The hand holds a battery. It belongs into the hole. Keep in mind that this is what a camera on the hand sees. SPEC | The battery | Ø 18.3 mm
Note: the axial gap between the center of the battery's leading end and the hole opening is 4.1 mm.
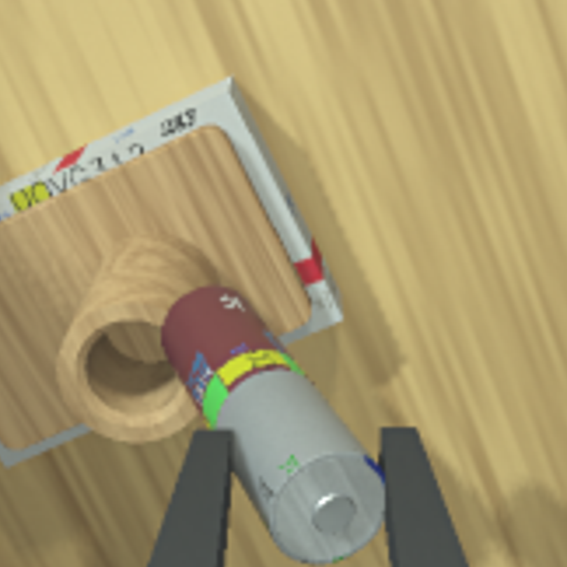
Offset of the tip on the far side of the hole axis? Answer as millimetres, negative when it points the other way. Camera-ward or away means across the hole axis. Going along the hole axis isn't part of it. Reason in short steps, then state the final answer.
Tip at (208, 330), hole at (133, 374)
Gap along the axis ≈ 4.1 mm
Pushed straight in, it lands at (209, 322)
Its miss has a component of 67.2 px toward the camera
Scale that way ≈ 4.84 px/mm
Offset = 67.2 / 4.84 = 13.9 mm
Answer: -13.9

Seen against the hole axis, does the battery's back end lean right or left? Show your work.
Tip at (208, 330)
50 mm back along its center line: (296, 459)
If it were straight, that would be at (186, 460)
The difference has a component of 107.6 px right
At about 6.67 px/mm, that's 107.6 / 6.67 = 16.1 mm
Its back end leans asin(16.1 / 50) = 19° that way, so its tip points left
Answer: right

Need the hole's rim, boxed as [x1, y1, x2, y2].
[83, 328, 183, 418]

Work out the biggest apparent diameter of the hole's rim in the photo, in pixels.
100 px

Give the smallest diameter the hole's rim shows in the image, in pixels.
90 px

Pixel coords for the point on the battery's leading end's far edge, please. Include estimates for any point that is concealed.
(198, 375)

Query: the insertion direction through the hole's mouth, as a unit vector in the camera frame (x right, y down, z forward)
[0.00, -0.35, 0.94]

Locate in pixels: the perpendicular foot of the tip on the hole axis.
(130, 383)

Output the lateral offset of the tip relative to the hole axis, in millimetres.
18.2 mm
